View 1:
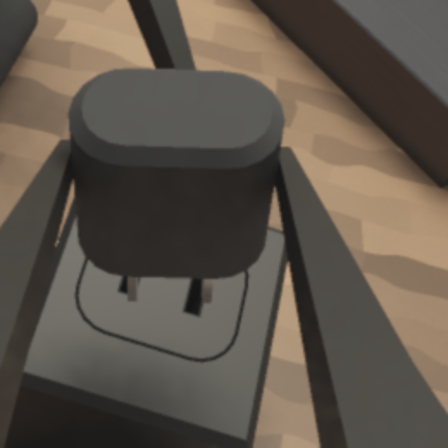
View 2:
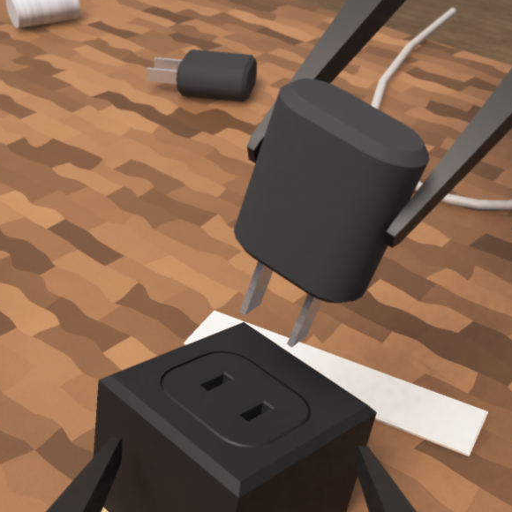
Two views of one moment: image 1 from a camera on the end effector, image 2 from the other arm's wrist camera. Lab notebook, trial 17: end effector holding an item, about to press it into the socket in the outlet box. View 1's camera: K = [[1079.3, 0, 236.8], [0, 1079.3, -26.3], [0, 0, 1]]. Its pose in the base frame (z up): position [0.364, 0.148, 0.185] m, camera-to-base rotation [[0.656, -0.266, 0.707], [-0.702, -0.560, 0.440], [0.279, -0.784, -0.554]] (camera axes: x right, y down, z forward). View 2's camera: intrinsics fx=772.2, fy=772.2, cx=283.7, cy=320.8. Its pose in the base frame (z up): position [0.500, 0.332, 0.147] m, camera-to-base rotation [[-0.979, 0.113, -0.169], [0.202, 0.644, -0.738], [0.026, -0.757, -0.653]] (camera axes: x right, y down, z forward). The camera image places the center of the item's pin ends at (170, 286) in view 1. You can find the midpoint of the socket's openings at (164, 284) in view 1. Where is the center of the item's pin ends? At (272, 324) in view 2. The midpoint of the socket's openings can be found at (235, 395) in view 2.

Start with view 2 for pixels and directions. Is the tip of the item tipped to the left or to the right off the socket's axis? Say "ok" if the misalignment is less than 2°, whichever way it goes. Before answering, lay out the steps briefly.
Tip at (272, 324)
50 mm back along its center line: (355, 118)
If it were straight, that would be at (318, 97)
The difference has a component of 39.1 px to the right
At about 5.51 px/mm, that's 39.1 / 5.51 = 7.1 mm
Its back end leans asin(7.1 / 50) = 8° that way, so its tip points to the left
So: Left
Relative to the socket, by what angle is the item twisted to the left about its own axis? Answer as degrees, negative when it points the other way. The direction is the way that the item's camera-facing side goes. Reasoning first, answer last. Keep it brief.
Across its tip, its midline runs from (247, 307) to (299, 342)
Matched to the socket, that would run from (251, 305) to (295, 345)
So it's rolled about 12° to the right
So: -12
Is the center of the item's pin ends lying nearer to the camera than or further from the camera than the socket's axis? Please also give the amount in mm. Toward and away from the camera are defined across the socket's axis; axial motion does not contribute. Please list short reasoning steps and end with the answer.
View 2: tip at (272, 324), socket at (235, 395)
View 1: tip at (170, 286), socket at (164, 284)
Let g be the gap along the axis, d the offset away from view 2's camera, and s the offset to the right in view 2
s ≈ 5.0 mm
In view 2 it looks 16.4 mm out along the axis: 0.8 g + 0.6 d - 0.01 s = 16.4
In view 1 it looks 0.2 mm out along the axis: 0.46 g - 0.61 d - 0.64 s = 0.2
Solving: g = 15.8 mm, d = 6.3 mm
So: 6.3 mm further
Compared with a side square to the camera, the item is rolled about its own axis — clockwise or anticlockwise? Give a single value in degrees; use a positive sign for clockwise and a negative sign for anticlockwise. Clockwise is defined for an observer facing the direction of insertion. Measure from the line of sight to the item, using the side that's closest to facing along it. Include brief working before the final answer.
Across its tip, its midline runs from (247, 307) to (299, 342)
Square to the camera, that would run from (242, 312) to (303, 337)
So it's rolled about 20° clockwise
So: 20
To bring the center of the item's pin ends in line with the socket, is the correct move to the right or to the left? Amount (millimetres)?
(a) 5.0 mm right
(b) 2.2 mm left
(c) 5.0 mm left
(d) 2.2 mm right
c
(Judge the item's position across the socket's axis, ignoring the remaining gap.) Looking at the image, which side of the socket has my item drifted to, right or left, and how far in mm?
Right, 5.0 mm
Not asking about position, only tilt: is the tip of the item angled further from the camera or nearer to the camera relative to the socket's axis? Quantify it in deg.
7° further
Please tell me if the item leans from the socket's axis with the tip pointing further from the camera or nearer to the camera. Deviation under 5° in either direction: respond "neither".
Further
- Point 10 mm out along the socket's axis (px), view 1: (174, 260)
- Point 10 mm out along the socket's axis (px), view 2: (242, 358)
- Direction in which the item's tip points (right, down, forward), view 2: [-0.31, 0.74, 0.60]
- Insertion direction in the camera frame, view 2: [-0.18, 0.84, 0.51]
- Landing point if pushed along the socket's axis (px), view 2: (260, 383)
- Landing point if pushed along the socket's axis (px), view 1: (153, 324)
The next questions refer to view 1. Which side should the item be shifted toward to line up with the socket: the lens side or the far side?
the far side
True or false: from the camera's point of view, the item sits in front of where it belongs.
True
